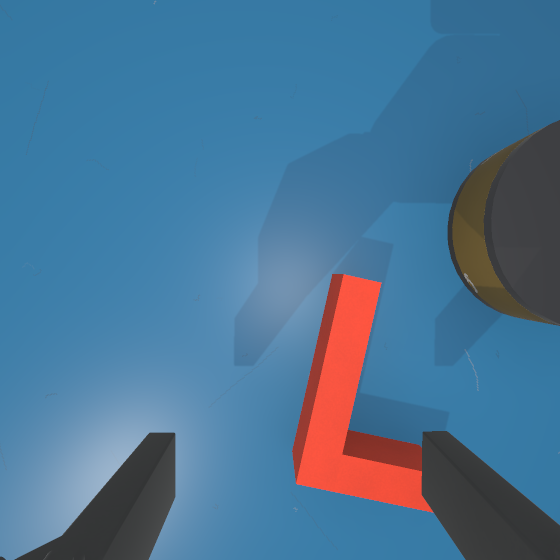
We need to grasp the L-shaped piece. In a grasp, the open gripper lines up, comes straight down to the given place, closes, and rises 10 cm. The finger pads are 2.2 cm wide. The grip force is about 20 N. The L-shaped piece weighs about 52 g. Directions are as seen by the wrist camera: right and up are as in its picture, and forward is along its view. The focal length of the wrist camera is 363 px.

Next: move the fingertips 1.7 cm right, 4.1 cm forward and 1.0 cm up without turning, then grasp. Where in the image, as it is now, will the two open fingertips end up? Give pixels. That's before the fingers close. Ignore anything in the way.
(239, 396) and (423, 396)

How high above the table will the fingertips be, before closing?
1.1 cm

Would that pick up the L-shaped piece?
Yes
